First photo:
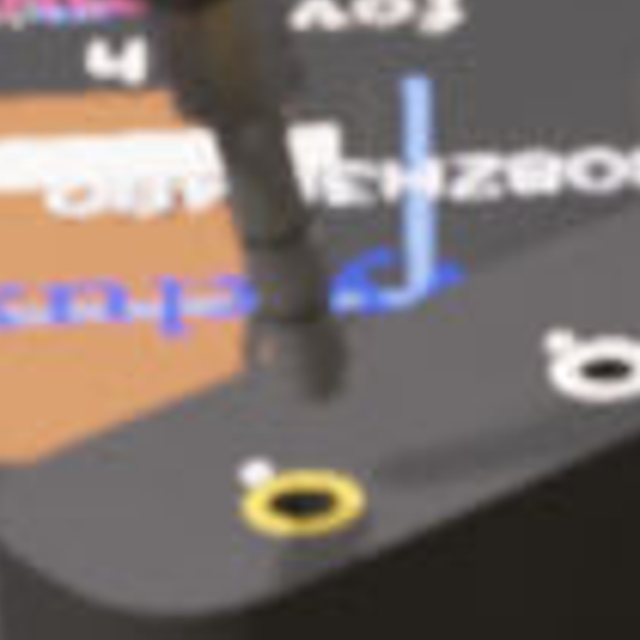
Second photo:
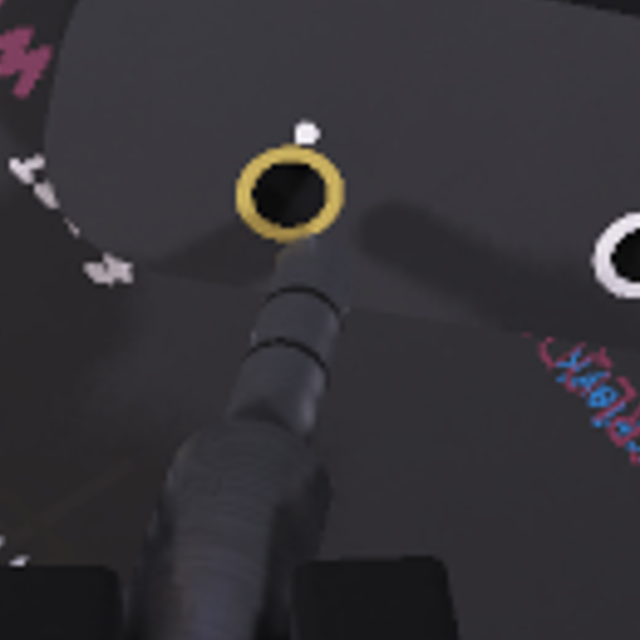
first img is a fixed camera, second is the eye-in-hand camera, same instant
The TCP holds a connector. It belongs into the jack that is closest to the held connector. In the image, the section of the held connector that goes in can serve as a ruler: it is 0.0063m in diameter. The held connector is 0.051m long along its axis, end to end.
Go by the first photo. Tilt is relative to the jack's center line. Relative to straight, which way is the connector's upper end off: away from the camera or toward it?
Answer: Its upper end is off toward the camera.

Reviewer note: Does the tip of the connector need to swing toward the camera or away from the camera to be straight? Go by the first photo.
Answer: The tip needs to swing 9° toward the camera.

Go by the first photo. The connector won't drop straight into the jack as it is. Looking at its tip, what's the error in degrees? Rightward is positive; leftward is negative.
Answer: +9°

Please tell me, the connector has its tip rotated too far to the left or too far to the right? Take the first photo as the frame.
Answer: Too far to the right.

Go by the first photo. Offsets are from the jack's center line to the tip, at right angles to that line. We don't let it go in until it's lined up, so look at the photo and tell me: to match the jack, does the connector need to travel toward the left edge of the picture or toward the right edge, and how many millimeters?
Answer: Toward the left edge, 1.7 mm

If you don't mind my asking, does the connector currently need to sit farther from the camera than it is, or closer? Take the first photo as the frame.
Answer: closer

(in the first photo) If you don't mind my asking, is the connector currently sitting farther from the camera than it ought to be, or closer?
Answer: farther

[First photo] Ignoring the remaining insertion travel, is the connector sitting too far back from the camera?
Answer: Yes.
